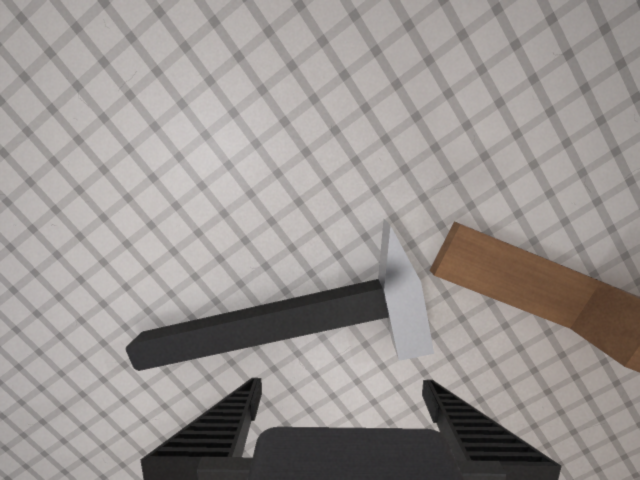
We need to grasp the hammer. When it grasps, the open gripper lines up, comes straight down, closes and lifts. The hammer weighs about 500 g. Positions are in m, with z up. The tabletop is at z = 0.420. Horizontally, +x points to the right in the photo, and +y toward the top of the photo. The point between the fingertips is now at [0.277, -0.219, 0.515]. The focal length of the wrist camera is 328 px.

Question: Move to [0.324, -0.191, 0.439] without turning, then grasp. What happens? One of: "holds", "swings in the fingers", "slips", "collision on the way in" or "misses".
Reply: holds

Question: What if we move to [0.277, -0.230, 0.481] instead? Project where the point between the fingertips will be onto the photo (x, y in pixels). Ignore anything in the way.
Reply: [338, 365]

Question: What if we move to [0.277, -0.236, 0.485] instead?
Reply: [338, 378]
